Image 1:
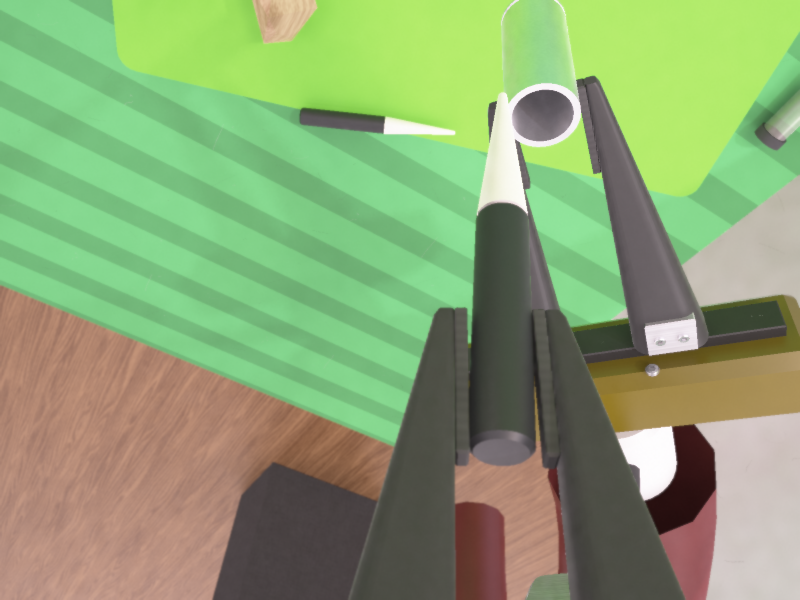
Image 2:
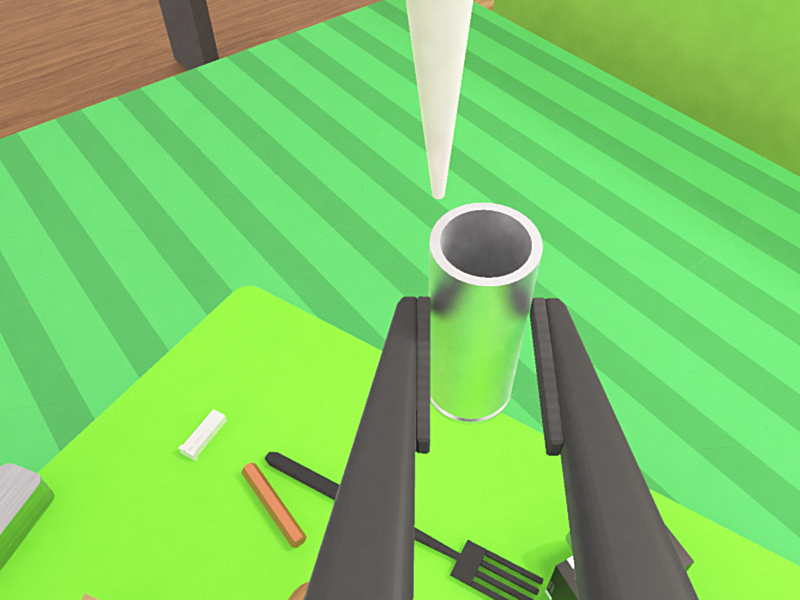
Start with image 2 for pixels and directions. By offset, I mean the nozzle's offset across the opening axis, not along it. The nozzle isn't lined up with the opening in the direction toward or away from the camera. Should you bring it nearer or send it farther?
Nearer
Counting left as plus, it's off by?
9 mm
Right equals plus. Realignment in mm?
9 mm
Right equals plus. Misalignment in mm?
-9 mm
